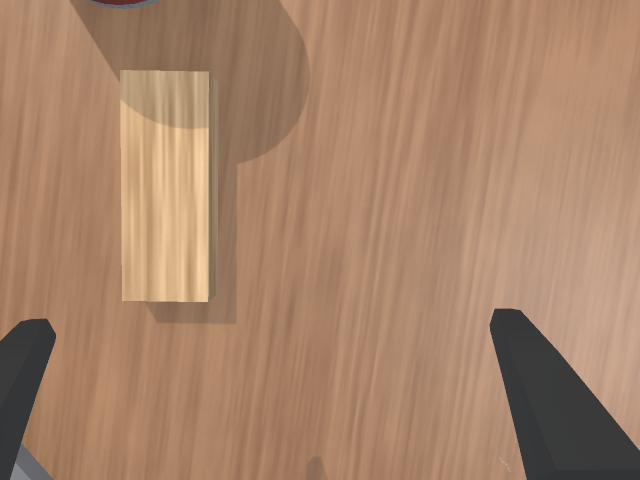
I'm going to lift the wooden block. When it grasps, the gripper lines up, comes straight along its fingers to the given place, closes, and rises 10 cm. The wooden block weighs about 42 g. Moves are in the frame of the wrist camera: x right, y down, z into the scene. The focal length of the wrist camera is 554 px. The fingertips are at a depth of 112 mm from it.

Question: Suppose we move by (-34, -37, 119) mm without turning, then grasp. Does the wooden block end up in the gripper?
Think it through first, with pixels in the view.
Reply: Open fingertips: (107, 193) and (320, 189)
Their height above the table: 14 mm
Way in: clear.
The fingers overlap it by 12 mm from their tips.
Width at the pads: 35 mm
Once gripped, the pads press on it head-on.
Weight: about 42 g
Center of mass: (171, 188)
The pads can hold that.
Answer: Yes

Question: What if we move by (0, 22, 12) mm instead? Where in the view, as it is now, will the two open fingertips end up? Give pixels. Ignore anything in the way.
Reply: (78, 418) and (475, 409)

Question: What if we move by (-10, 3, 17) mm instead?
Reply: (46, 326) and (428, 318)

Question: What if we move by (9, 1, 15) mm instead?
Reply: (120, 320) and (510, 311)

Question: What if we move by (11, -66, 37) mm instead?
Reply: (157, 60) and (488, 52)
